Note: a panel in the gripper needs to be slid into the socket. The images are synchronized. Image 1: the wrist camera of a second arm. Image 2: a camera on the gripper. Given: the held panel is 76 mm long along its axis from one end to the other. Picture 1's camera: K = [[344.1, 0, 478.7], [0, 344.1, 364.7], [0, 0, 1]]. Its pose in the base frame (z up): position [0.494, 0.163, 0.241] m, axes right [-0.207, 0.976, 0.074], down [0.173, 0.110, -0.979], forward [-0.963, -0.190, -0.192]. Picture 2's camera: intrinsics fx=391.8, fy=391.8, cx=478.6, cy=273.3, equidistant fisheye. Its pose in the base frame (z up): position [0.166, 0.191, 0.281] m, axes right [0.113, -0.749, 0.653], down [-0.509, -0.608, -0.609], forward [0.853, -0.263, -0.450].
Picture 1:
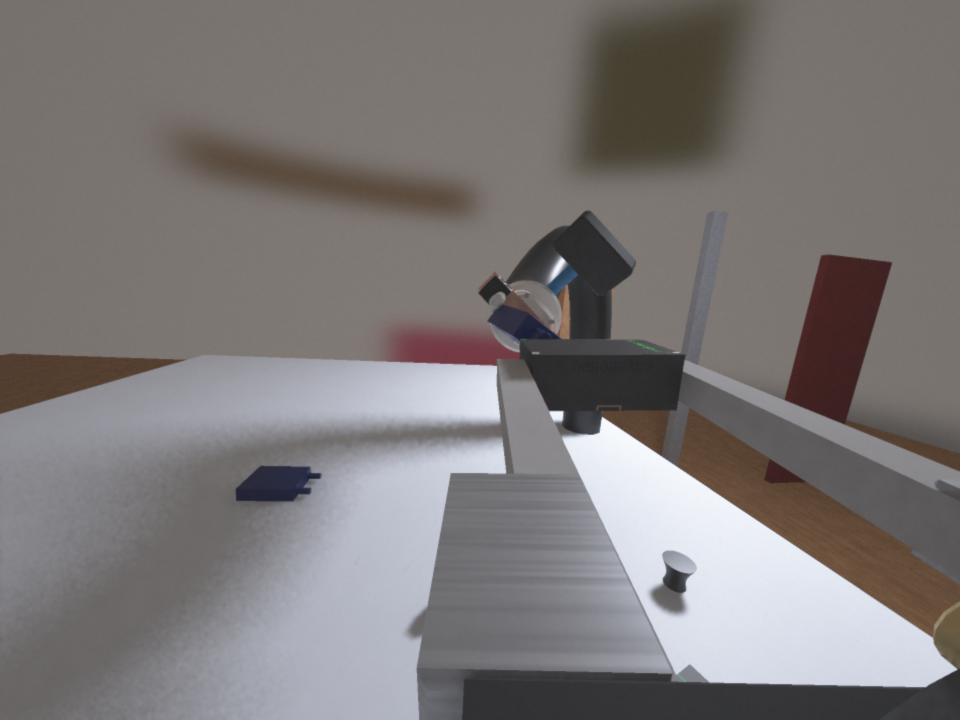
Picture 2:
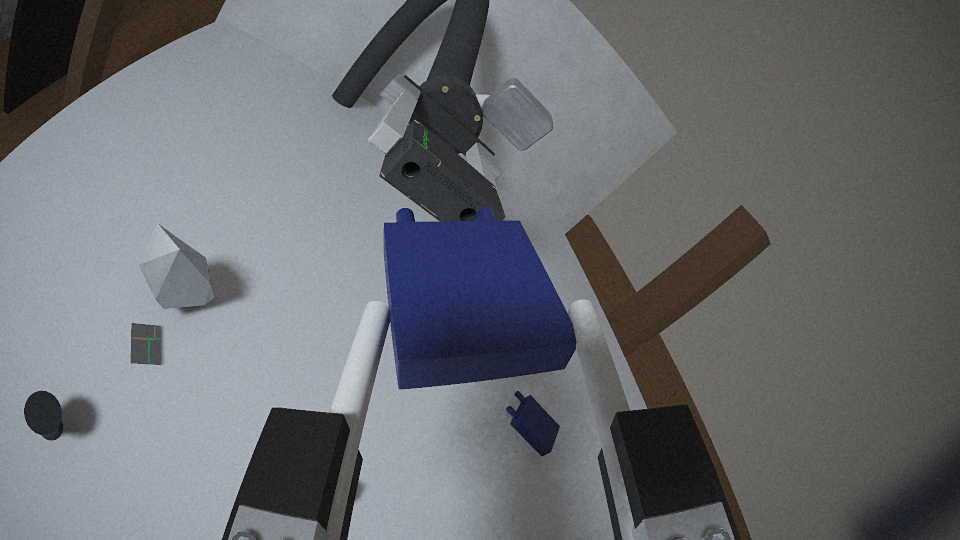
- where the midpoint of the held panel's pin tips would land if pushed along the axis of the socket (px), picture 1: (576, 363)
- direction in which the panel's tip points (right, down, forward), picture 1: [0.20, 0.25, -0.95]
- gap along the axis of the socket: 11.7 mm
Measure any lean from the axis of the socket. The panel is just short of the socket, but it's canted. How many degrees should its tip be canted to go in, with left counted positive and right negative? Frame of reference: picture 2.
-7.2°
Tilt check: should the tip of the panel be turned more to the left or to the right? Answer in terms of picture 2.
right
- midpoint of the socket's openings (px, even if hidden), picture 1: (583, 360)
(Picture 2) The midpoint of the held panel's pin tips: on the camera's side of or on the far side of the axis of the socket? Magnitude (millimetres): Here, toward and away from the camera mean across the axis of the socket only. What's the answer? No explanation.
far side, 3.6 mm
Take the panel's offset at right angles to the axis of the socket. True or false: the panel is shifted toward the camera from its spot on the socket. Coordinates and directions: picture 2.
False
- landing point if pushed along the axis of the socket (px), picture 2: (444, 201)
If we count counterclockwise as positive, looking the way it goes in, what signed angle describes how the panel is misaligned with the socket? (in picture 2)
36.6°
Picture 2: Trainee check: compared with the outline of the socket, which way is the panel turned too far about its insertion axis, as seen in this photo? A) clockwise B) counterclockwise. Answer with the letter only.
B
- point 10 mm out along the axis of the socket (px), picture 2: (441, 204)
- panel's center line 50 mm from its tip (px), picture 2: (471, 301)
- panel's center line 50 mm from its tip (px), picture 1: (534, 340)
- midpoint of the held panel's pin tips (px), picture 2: (445, 213)
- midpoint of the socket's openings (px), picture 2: (440, 194)
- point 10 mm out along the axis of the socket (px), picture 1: (577, 356)
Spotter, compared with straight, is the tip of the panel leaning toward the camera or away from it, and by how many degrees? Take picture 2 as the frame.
Toward the camera, 6.3°
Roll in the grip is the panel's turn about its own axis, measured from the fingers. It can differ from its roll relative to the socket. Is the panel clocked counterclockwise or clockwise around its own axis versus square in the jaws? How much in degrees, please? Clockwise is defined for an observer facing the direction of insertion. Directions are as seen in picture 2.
clockwise, 9.5°
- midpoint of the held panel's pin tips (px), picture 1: (568, 358)
